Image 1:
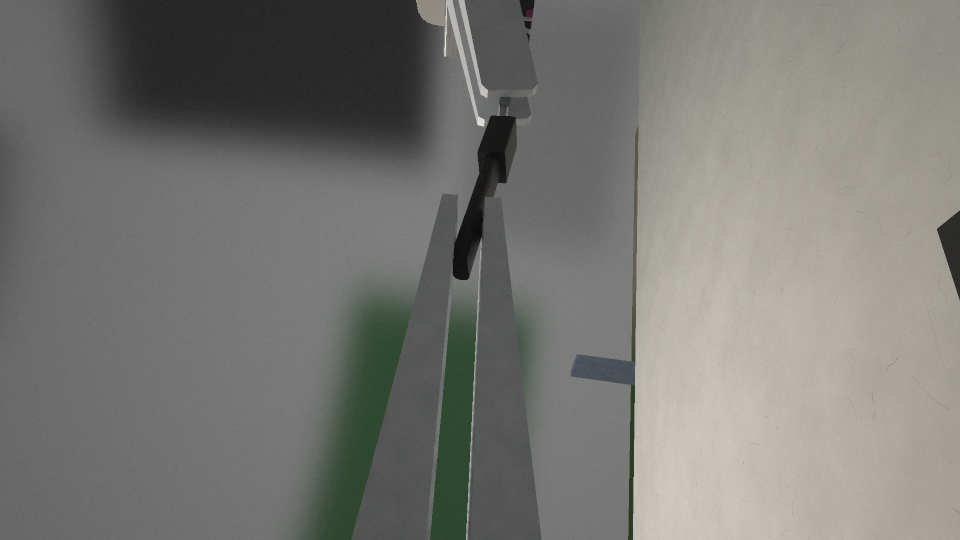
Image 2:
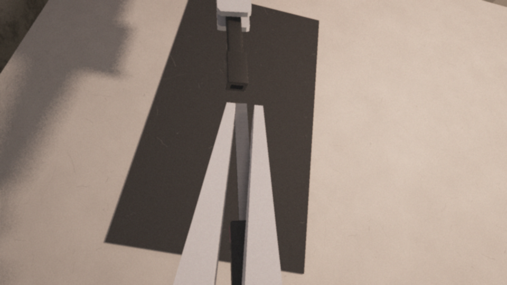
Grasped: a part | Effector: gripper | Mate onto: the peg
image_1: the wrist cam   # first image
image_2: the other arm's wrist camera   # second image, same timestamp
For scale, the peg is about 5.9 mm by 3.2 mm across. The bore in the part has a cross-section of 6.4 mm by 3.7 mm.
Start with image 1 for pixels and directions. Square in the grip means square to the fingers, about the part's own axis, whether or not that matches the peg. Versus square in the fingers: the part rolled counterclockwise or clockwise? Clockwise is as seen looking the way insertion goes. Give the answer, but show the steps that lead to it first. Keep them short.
Across its leading end, its midline runs from (491, 130) to (516, 131)
Square in the fingers, that would run from (491, 128) to (516, 133)
So it's rolled about 9° counterclockwise
Final answer: Counterclockwise
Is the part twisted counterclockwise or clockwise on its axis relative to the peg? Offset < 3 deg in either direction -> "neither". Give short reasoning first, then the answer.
Across its leading end, its midline runs from (491, 130) to (516, 131)
Matched to the peg, that would run from (491, 128) to (516, 133)
So it's rolled about 9° counterclockwise
Final answer: Counterclockwise
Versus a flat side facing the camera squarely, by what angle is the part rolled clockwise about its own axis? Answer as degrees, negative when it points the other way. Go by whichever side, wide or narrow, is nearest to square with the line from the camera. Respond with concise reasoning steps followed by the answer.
Across its leading end, its midline runs from (491, 130) to (516, 131)
Square to the camera, that would run from (491, 126) to (516, 135)
So it's rolled about 19° counterclockwise
Final answer: -19
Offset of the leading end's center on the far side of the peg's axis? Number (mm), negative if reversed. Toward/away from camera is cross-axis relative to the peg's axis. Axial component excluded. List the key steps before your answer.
Image 1: leading end at (504, 131), peg at (502, 113)
Image 2: leading end at (236, 87), peg at (240, 104)
Let g be the gap along the axis, d the offset away from image 1's camera, and s the offset to the right in image 1
s ≈ 1.2 mm
In image 1 it looks 4.8 mm out along the axis: 0.54 g + 0.84 d - 0.01 s = 4.8
In image 2 it looks 8.6 mm out along the axis: 0.84 g - 0.03 d - 0.54 s = 8.6
Solving: g = 11.0 mm, d = -1.3 mm
Final answer: -1.3
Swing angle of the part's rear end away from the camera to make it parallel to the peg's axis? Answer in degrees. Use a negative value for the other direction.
0
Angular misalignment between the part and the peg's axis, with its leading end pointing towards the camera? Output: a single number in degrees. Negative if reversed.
0
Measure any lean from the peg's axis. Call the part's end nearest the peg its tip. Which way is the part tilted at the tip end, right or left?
Right
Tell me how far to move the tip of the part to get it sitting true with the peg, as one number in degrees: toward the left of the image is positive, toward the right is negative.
5°
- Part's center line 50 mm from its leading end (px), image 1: (466, 246)
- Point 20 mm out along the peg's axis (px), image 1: (496, 151)
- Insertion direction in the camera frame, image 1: [0.12, -0.74, 0.66]
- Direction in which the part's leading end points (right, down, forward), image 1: [0.21, -0.72, 0.66]
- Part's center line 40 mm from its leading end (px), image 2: (233, 23)
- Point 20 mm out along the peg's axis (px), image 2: (238, 71)
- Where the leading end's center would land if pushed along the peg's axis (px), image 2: (237, 105)
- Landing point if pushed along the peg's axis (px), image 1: (507, 111)
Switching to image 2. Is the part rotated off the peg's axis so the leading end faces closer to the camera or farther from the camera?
Farther
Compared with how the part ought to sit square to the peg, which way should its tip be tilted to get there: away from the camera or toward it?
Toward it
